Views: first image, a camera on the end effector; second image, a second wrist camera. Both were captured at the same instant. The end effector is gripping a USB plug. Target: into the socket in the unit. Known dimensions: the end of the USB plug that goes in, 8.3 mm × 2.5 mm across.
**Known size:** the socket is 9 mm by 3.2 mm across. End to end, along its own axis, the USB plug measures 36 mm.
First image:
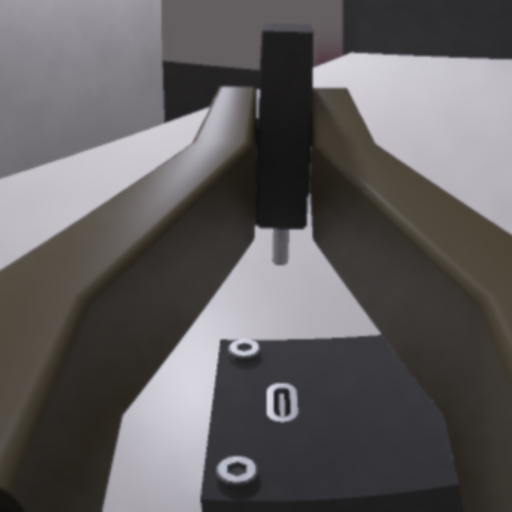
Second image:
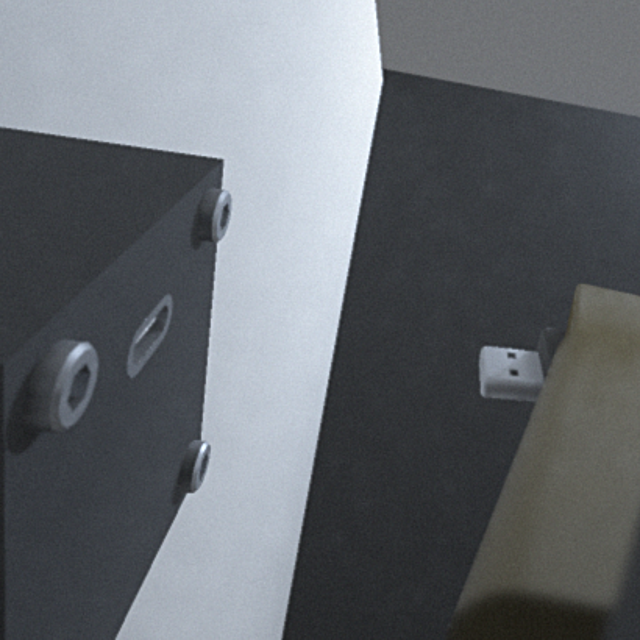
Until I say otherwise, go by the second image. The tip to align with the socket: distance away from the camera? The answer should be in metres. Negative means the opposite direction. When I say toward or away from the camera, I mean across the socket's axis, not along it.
0.002

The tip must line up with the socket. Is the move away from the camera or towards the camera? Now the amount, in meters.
away, 0.002 m

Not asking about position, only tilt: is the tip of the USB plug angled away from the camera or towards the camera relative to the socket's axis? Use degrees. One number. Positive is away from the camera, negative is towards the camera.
-1

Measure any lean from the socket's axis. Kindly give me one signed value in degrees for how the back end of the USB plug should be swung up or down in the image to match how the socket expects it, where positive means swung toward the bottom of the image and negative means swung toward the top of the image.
-2°

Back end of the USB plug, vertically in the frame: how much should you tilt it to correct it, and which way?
2°, up
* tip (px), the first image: x=280, y=254
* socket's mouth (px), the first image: x=282, y=401
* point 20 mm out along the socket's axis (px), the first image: x=281, y=319
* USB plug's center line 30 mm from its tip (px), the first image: x=286, y=70
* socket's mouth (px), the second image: x=150, y=334
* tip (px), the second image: x=482, y=370
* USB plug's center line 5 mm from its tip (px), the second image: x=524, y=374
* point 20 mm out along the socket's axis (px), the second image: x=352, y=349
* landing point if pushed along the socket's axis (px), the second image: x=141, y=345
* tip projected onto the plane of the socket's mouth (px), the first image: x=281, y=409
